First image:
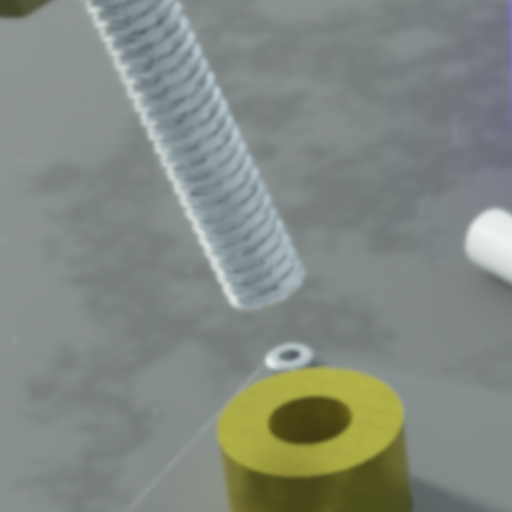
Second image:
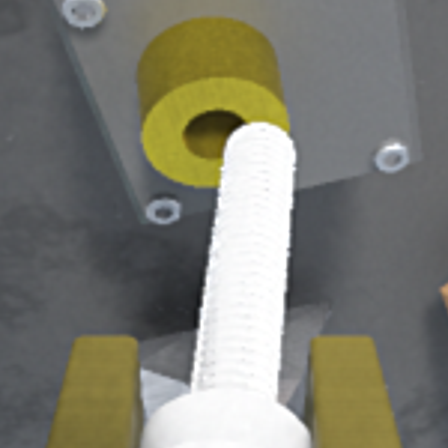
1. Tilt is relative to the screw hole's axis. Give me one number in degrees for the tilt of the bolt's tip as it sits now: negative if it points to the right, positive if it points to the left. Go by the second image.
-9.1°

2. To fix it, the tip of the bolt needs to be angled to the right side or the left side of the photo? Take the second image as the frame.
It needs to be angled to the left side.

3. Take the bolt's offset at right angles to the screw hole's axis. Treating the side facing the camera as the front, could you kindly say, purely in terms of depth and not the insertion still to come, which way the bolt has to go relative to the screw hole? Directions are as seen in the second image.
Toward the back

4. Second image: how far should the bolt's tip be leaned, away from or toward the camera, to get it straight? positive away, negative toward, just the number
-12.8°

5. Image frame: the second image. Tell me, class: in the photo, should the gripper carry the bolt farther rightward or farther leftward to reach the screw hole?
It should carry it farther leftward.

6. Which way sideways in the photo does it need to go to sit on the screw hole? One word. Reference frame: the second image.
left
